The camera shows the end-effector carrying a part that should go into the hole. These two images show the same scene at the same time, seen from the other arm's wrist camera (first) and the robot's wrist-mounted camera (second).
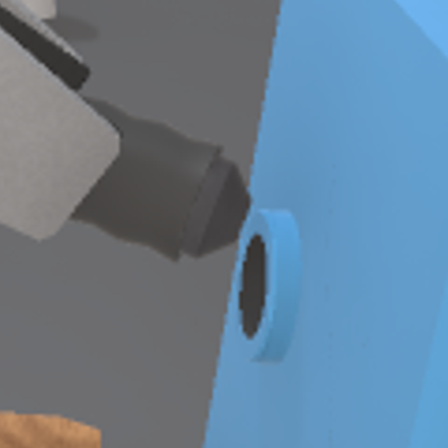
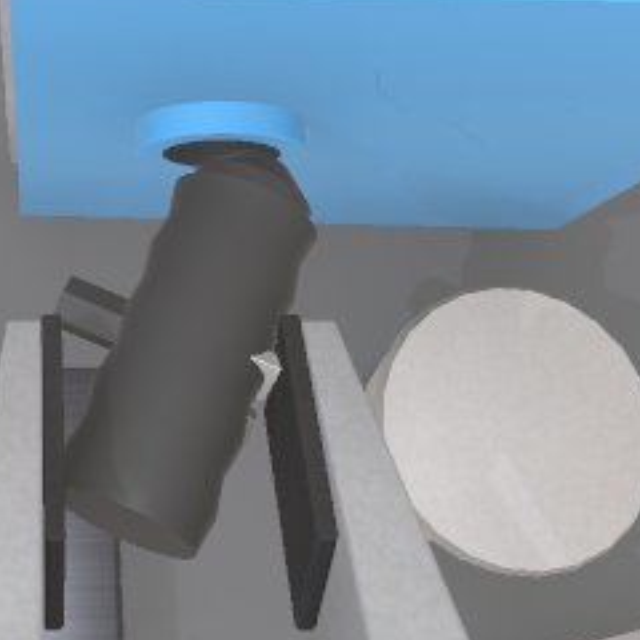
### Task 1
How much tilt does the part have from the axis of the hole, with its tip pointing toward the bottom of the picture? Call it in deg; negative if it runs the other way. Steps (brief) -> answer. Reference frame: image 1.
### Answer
Tip at (243, 221)
10 mm back along its center line: (170, 193)
If it were straight, that would be at (166, 216)
The difference has a component of 24.2 px toward the top of the picture
At about 7.95 px/mm, that's 24.2 / 7.95 = 3.0 mm
Its tail end leans asin(3.0 / 10) = 17° that way, so its tip points toward the bottom of the picture
=> 17
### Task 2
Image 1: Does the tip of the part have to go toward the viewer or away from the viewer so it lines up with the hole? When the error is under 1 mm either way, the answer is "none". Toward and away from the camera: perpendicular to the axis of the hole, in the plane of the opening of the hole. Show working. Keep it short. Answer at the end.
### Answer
Image 1: tip at (243, 221), hole at (253, 286)
Image 2: tip at (263, 165), hole at (221, 154)
Let g be the gap along the axis, d the offset away from image 1's camera, and s the offset downward in image 1
s ≈ -8.2 mm
In image 1 it looks 1.8 mm out along the axis: 0.97 g + 0.25 d = 1.8
In image 2 it looks 4.5 mm across the axis (right is positive): -0.97 d + 0.26 s = 4.5
Solving: g = 3.6 mm, d = -6.8 mm
=> away
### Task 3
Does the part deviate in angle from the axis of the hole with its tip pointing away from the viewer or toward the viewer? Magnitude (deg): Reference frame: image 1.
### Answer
toward, 17°
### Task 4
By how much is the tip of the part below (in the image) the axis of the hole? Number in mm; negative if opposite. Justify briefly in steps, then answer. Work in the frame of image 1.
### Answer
Tip at (243, 221), hole at (253, 286)
Gap along the axis ≈ 3.7 mm
Pushed straight in, it lands at (271, 223)
Its miss has a component of 63.7 px toward the top of the picture
Scale that way ≈ 7.82 px/mm
Offset = 63.7 / 7.82 = 8.1 mm
=> -8.1
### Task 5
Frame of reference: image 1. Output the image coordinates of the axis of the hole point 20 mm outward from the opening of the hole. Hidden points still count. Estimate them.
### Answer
(102, 276)
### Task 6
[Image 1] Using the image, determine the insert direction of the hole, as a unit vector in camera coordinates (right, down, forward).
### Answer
[0.99, 0.05, 0.12]
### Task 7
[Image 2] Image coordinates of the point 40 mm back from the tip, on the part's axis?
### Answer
(126, 514)
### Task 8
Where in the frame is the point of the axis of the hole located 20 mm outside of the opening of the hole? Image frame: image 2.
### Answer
(224, 328)
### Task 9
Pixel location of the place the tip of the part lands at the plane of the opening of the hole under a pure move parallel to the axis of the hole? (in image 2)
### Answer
(262, 133)
